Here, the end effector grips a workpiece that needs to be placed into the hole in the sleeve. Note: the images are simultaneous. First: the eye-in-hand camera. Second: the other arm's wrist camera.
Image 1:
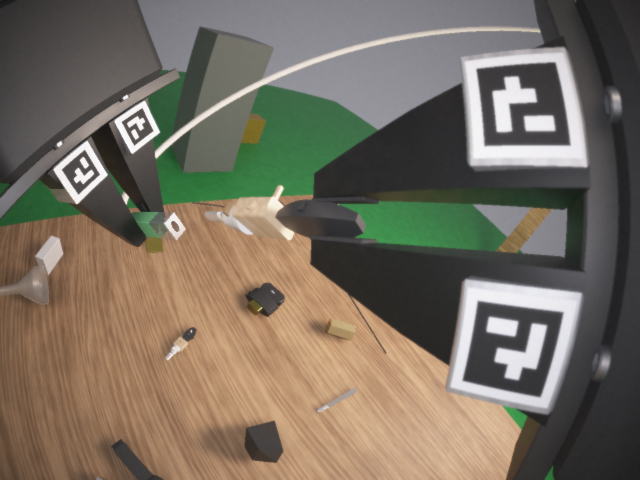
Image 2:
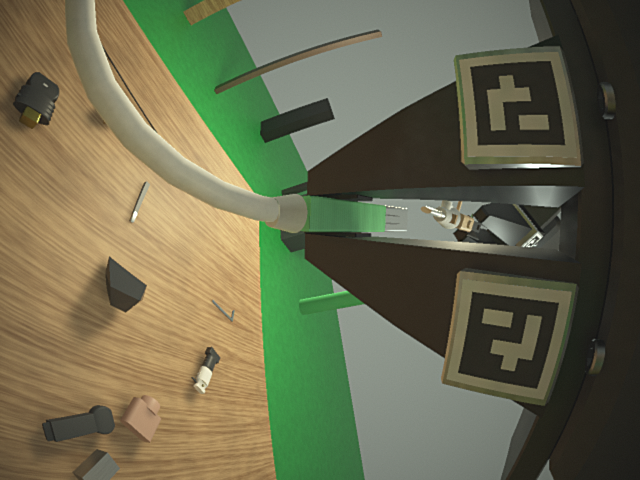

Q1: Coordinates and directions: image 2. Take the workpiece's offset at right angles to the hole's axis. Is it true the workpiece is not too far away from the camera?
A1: Yes

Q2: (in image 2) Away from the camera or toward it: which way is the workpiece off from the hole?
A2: toward

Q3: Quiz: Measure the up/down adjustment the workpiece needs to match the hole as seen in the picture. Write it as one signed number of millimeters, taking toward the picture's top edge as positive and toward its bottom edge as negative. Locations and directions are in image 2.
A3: -5 mm

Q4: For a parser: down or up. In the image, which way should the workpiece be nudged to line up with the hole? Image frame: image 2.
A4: down

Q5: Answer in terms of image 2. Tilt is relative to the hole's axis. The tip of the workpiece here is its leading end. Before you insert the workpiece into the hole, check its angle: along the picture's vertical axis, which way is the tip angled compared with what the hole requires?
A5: Up

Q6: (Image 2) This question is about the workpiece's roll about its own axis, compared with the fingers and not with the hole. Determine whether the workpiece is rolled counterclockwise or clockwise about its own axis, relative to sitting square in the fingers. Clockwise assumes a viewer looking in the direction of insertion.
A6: Clockwise

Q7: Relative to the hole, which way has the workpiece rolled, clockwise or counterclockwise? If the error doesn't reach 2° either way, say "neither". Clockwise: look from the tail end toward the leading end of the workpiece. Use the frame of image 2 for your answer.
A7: Counterclockwise

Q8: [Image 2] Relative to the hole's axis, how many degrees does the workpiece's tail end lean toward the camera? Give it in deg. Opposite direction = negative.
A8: 4.3

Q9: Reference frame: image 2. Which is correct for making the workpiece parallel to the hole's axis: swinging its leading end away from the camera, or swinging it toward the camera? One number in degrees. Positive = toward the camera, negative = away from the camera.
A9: 4.3
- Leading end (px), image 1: (209, 216)
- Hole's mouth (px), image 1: (175, 226)
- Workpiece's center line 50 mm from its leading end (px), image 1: (322, 221)
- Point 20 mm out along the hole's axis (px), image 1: (204, 228)
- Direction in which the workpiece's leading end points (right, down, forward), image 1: [-0.83, -0.08, 0.55]
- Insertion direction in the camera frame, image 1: [-0.88, -0.07, 0.46]
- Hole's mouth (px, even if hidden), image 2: (394, 219)
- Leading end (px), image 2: (426, 209)
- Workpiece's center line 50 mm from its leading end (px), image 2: (469, 224)
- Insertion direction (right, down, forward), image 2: [-0.71, 0.02, -0.70]
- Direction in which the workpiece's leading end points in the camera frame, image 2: [-0.75, -0.06, -0.66]
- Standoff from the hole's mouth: 20 mm
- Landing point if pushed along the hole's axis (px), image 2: (400, 205)
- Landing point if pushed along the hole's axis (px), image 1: (179, 215)

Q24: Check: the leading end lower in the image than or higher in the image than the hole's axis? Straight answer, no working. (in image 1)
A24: Higher

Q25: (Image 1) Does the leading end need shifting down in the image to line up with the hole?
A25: Yes
